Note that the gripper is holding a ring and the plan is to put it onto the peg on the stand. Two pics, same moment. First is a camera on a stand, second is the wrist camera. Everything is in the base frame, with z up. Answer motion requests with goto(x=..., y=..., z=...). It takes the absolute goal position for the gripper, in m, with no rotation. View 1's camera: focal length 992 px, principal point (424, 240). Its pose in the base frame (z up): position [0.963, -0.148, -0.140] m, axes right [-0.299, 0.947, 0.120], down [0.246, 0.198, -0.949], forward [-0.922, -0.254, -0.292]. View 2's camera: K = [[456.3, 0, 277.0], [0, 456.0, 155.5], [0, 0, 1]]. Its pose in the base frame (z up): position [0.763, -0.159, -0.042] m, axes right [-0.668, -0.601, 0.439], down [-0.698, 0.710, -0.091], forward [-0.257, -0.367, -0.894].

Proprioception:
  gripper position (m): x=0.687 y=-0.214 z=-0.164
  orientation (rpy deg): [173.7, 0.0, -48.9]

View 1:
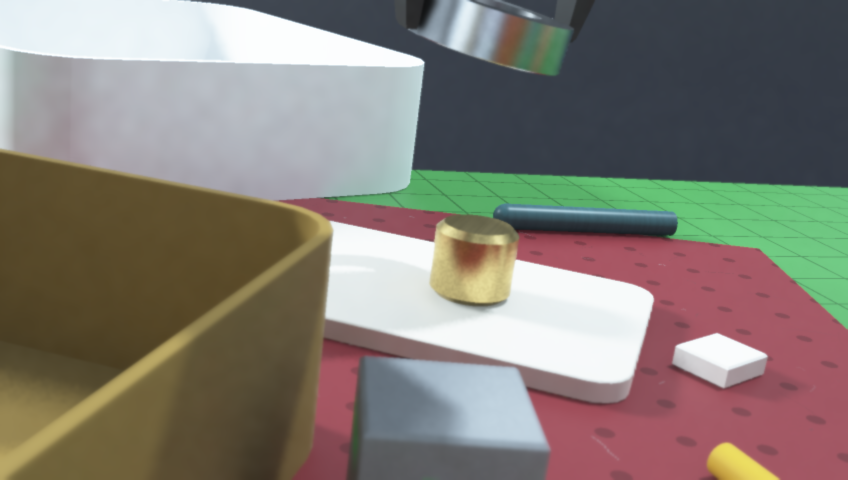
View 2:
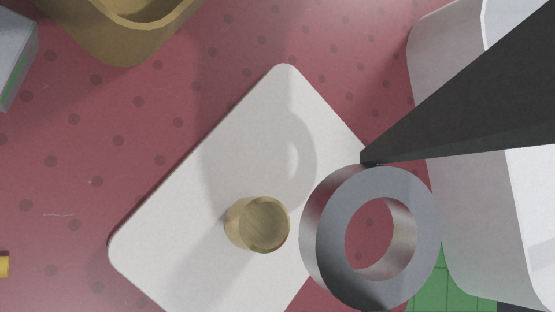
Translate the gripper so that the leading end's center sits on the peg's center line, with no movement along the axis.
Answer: goto(x=0.696, y=-0.206, z=-0.164)
